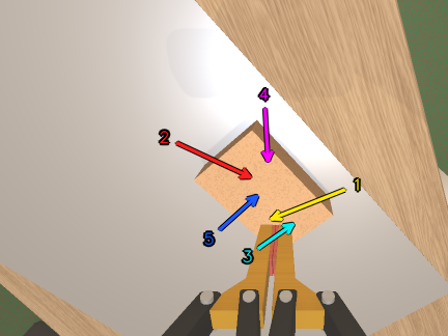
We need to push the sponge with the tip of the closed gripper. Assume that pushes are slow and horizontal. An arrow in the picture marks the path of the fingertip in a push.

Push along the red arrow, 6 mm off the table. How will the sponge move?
It slides along with almost no turn.
